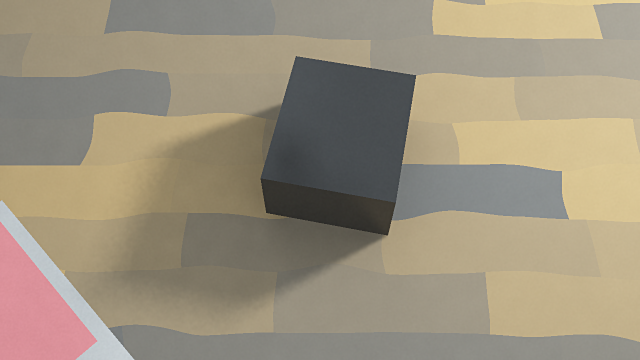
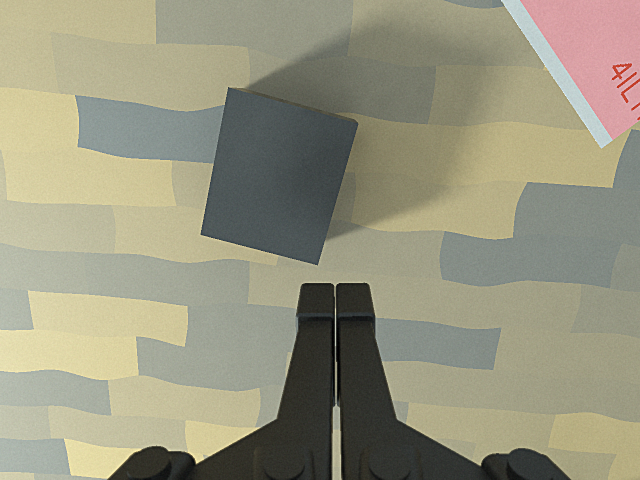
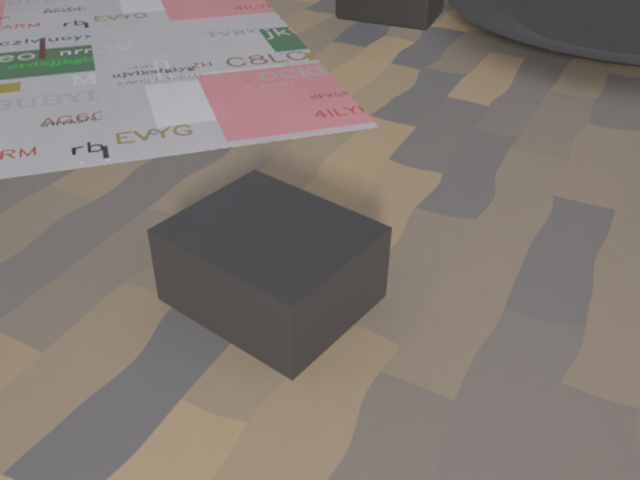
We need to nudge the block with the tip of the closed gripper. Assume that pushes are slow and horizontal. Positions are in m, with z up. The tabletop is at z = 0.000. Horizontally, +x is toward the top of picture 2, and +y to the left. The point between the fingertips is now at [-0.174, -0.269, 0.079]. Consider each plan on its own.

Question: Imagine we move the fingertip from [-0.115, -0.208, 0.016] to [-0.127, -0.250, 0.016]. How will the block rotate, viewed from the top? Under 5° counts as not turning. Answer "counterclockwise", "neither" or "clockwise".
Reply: clockwise

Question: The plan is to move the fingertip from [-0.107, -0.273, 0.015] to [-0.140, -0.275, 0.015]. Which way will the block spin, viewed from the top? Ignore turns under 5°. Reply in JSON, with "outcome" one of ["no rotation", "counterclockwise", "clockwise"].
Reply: {"outcome": "clockwise"}

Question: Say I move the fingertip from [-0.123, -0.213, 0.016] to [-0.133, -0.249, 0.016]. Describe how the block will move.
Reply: It slides, and turns clockwise by about 30° (seen from above).

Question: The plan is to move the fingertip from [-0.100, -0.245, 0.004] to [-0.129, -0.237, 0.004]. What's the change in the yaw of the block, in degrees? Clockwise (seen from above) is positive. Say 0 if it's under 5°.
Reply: -20

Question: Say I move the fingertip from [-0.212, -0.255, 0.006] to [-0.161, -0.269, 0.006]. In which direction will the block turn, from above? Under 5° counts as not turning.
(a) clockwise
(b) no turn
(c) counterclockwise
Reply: c

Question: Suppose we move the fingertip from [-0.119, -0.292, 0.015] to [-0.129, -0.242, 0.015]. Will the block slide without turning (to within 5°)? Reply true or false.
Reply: false

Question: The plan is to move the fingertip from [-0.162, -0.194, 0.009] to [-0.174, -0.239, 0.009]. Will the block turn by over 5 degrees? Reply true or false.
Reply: true

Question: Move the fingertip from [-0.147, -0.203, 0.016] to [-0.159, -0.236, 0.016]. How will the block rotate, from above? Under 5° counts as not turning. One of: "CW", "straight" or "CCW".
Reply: CCW

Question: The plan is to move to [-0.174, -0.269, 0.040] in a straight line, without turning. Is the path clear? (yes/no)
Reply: yes

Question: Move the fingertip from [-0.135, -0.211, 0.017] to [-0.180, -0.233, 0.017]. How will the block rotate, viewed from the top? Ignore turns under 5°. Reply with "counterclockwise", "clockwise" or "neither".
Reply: counterclockwise
